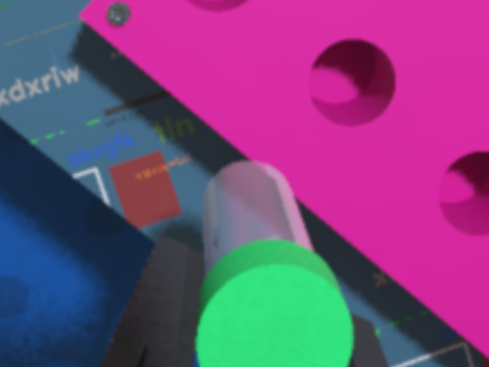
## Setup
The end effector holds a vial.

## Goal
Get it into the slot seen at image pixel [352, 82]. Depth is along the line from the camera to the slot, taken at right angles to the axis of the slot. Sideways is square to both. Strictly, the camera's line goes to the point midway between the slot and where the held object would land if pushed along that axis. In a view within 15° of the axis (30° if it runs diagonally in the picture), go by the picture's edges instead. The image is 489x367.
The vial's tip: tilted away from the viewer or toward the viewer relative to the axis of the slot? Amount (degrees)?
0°
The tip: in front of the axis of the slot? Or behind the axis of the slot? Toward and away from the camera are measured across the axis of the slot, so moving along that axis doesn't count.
Behind
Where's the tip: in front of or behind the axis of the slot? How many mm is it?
Behind, 2.1 mm
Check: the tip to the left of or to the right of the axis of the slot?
Left
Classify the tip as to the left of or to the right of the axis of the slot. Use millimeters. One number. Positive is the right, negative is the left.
-26.7
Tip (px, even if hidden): (247, 203)
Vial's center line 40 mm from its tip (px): (272, 327)
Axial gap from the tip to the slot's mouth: 28.9 mm
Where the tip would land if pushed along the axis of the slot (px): (237, 150)
